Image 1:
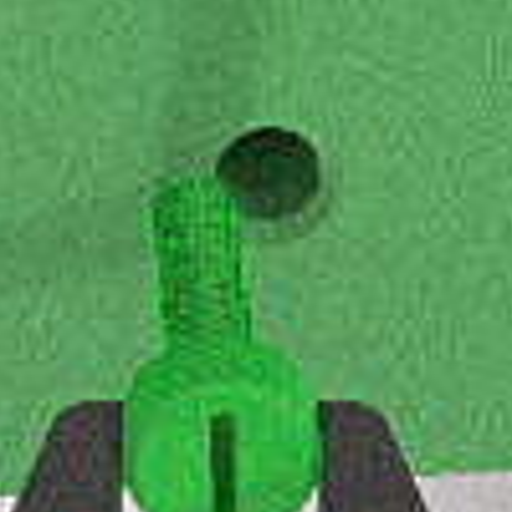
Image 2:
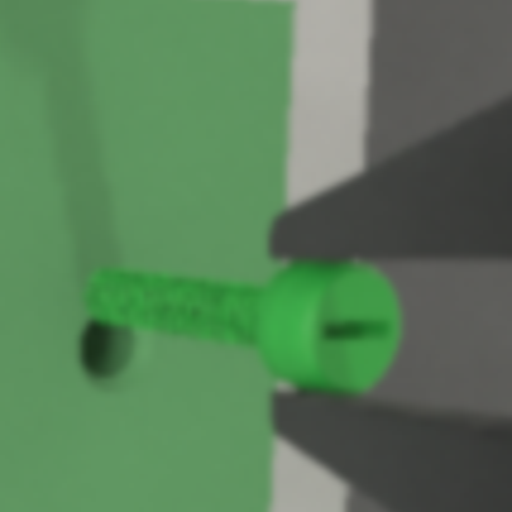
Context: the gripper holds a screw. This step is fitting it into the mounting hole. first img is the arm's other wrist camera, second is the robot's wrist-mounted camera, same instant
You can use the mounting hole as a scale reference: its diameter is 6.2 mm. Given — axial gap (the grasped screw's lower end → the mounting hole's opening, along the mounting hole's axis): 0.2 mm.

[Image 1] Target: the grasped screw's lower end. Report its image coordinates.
(191, 210)
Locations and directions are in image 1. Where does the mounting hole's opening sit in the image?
(269, 183)
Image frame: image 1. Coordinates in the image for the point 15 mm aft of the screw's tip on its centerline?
(208, 344)
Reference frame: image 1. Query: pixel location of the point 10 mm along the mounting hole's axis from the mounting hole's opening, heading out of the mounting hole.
(286, 267)
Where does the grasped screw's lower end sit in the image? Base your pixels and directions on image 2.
(105, 294)
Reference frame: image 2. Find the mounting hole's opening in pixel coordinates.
(116, 345)
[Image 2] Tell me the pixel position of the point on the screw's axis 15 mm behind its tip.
(233, 312)
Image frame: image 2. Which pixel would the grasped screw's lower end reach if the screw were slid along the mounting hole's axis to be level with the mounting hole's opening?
(104, 294)
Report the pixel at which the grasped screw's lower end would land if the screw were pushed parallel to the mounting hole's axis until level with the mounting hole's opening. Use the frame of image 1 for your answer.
(190, 209)
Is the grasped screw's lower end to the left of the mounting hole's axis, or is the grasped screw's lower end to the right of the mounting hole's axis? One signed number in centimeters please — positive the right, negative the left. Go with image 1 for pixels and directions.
-0.47
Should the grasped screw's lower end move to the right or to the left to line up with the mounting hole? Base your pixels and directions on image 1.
Right
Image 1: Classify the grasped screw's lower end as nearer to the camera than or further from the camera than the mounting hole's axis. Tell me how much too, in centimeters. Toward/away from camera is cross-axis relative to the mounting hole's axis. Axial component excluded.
Further, 0.09 cm
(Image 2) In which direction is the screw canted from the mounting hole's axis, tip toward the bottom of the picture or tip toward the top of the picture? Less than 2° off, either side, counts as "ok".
ok
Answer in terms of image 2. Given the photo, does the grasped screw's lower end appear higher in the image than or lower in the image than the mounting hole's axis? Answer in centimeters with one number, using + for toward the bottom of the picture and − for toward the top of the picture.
-0.43
